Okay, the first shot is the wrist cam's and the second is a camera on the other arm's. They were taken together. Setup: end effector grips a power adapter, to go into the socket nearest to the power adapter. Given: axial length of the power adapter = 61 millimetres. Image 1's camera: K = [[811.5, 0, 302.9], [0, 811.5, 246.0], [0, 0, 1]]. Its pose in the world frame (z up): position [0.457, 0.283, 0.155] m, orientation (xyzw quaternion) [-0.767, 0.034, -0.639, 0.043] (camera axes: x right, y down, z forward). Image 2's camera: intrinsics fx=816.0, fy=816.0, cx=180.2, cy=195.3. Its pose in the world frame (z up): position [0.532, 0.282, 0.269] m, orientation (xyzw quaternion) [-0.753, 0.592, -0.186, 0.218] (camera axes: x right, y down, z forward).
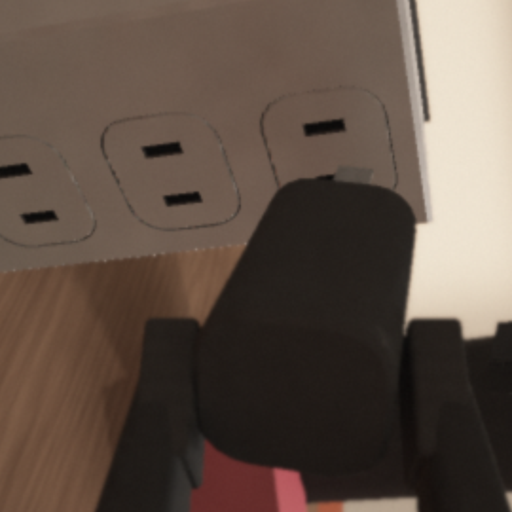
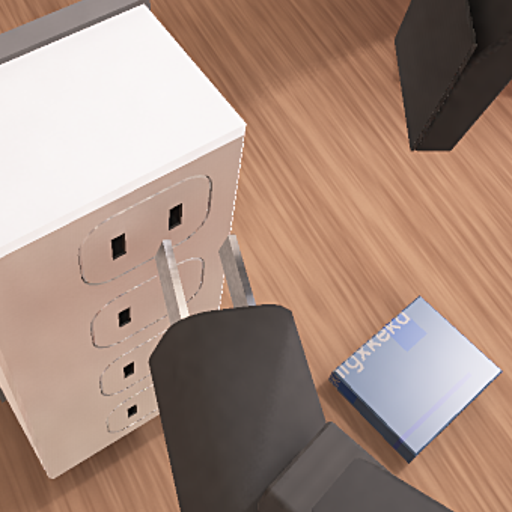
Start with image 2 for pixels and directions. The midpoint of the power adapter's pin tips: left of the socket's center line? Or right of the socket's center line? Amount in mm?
right, 6 mm

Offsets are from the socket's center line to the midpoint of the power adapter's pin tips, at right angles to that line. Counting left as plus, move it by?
6 mm

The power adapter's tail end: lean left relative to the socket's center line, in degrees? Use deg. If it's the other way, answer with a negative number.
19.7

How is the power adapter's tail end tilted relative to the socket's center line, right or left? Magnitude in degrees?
left, 19.7 degrees

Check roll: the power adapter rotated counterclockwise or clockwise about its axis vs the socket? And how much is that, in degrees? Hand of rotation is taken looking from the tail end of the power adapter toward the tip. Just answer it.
clockwise, 12.2 degrees

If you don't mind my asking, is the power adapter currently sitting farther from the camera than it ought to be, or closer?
closer

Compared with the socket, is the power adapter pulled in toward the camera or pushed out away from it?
Pulled in
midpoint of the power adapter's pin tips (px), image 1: (353, 202)
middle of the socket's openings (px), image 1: (330, 154)
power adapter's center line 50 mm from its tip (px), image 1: (306, 351)
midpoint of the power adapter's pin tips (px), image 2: (194, 244)
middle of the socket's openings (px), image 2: (147, 231)
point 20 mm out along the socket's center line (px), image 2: (204, 312)
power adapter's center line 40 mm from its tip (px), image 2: (251, 461)
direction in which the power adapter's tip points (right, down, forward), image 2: [-0.22, -0.85, 0.47]
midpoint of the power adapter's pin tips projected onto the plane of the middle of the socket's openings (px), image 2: (169, 209)
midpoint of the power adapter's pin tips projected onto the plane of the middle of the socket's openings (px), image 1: (353, 171)
